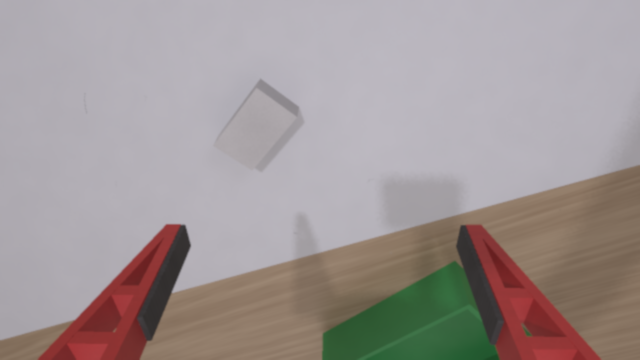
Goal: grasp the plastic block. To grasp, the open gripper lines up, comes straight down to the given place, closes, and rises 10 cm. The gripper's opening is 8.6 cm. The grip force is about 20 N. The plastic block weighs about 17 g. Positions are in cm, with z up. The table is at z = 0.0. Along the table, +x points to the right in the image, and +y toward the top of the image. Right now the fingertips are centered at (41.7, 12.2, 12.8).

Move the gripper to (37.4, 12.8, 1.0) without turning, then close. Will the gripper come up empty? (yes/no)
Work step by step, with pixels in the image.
Open fingertips: (171, 82) and (326, 80)
Their height above the table: 1.0 cm
Way in: clear.
The fingers overlap it by 0.4 cm from their tips.
They meet a corner or a slope.
That's too steep for friction to hold.
Answer: yes

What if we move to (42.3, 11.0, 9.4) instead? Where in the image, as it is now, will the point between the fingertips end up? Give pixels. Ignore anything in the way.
(337, 202)

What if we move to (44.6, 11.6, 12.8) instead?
(408, 251)

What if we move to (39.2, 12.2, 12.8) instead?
(242, 233)

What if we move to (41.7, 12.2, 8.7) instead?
(324, 166)

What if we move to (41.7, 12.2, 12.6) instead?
(321, 230)

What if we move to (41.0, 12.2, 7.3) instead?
(306, 148)

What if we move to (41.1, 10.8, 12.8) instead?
(302, 265)
